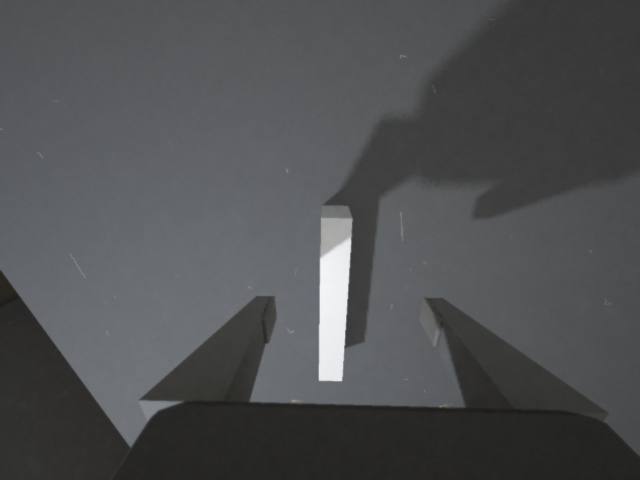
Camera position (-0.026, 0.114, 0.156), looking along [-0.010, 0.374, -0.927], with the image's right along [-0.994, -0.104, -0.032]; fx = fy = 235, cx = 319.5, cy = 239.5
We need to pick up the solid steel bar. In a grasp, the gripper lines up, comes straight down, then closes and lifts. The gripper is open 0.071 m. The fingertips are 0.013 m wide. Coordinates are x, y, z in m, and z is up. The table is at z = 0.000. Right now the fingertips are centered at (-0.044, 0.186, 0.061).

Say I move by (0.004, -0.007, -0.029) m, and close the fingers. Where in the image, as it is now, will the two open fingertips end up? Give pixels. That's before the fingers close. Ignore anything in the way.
(280, 265) and (399, 266)

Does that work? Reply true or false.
false
